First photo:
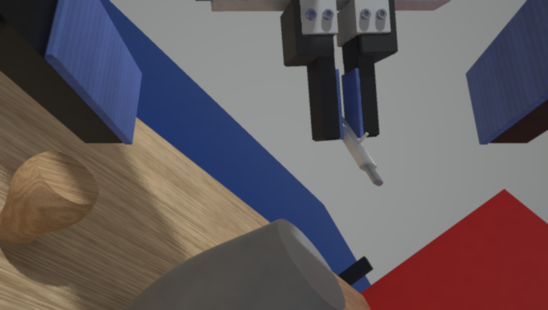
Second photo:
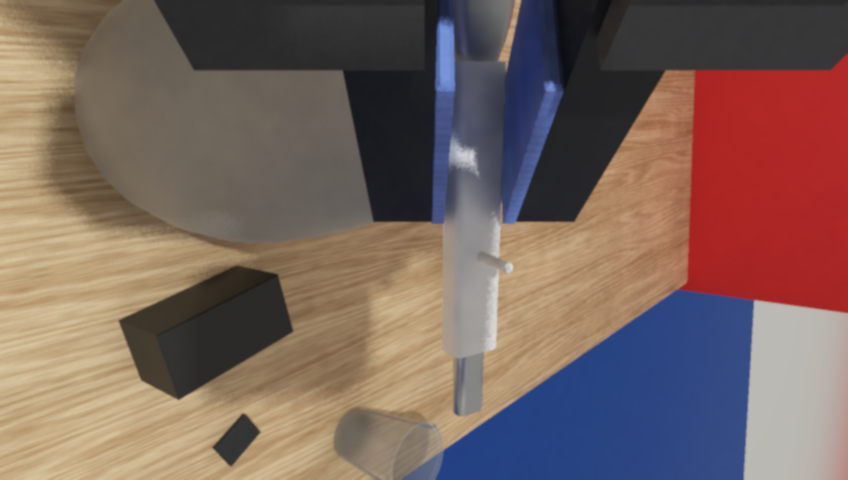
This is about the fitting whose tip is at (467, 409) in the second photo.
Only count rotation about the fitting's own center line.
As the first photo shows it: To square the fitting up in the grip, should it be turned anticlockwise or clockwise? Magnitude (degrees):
31.3° anticlockwise
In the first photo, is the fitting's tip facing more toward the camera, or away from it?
Toward
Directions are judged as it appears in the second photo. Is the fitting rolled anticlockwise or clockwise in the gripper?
Anticlockwise
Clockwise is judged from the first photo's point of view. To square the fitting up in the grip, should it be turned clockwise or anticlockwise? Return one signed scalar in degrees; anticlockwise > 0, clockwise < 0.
31.3
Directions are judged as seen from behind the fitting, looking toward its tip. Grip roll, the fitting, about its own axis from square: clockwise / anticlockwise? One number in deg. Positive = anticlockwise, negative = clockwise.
31.3
